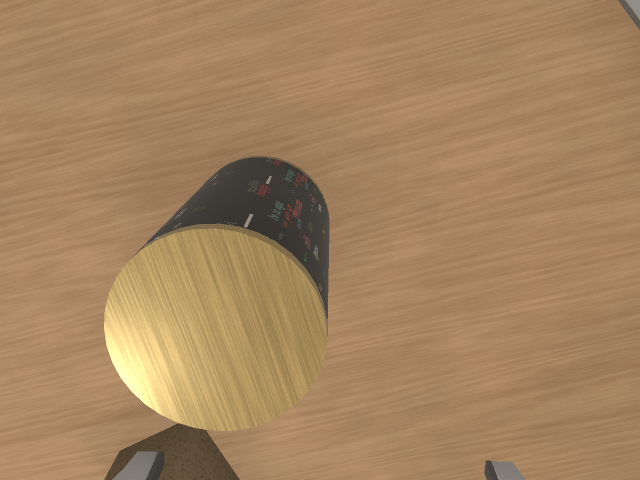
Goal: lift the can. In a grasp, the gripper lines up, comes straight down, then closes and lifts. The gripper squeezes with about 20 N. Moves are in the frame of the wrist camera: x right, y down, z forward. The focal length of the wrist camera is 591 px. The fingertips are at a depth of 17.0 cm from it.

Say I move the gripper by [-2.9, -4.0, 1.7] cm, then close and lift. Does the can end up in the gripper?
Yes

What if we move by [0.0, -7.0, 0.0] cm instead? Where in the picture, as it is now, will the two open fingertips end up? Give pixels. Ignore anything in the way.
[164, 216] and [484, 223]

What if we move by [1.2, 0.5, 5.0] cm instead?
[230, 422] and [478, 429]

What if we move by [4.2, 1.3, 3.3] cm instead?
[312, 460] and [581, 468]

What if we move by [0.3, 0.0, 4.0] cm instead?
[200, 416] and [460, 423]

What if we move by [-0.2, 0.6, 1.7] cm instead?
[173, 457] and [463, 465]

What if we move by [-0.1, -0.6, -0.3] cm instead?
[158, 440] and [485, 449]
